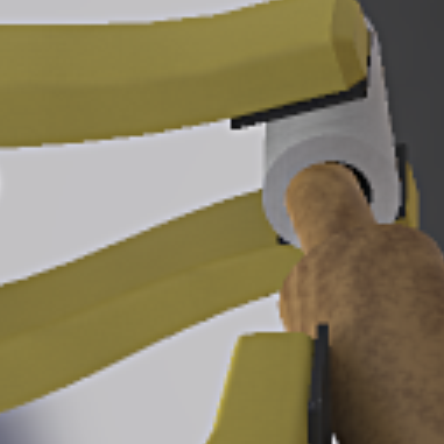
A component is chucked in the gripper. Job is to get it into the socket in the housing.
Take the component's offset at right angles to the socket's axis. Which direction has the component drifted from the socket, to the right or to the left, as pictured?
It has drifted to the left.
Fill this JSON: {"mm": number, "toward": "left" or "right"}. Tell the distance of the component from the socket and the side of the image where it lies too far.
{"mm": 1.3, "toward": "left"}
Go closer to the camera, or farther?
Farther.
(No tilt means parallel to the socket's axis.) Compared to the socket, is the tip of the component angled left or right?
Left.
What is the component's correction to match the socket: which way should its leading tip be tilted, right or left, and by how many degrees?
Right, 14 degrees
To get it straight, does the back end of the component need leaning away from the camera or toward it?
Toward the camera
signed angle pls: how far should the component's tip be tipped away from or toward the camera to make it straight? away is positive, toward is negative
+10°
